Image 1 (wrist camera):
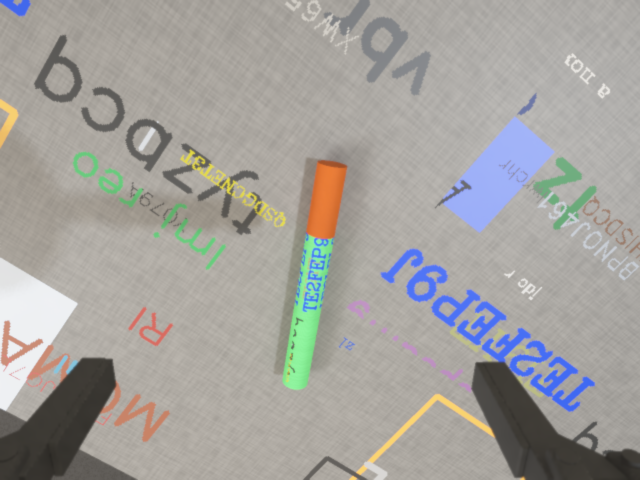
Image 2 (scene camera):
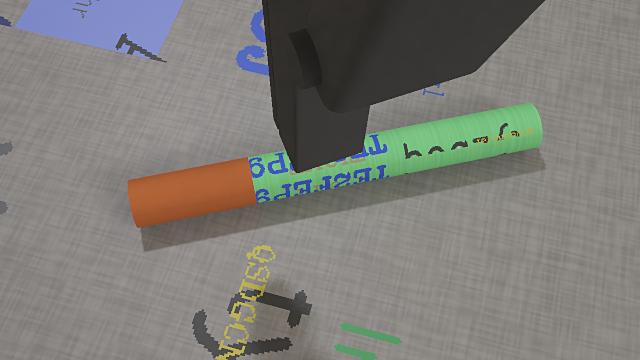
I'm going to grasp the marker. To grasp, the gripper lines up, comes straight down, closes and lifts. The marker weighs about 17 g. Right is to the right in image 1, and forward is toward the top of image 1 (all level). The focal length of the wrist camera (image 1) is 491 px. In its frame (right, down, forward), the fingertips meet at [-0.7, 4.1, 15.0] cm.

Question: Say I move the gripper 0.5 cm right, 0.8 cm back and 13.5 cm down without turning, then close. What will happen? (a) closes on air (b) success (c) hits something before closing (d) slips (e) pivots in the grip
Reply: b

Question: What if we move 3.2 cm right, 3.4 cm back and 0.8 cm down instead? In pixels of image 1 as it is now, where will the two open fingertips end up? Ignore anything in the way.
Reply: [231, 439] and [545, 441]

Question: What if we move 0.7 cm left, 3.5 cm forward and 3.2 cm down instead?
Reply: [114, 227] and [434, 232]

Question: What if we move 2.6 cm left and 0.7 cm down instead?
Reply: [40, 359] and [385, 363]

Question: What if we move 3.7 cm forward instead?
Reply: [95, 259] and [486, 265]

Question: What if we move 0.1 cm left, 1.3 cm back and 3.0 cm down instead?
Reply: [148, 351] and [441, 354]

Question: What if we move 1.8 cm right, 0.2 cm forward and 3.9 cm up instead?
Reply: [131, 464] and [604, 466]
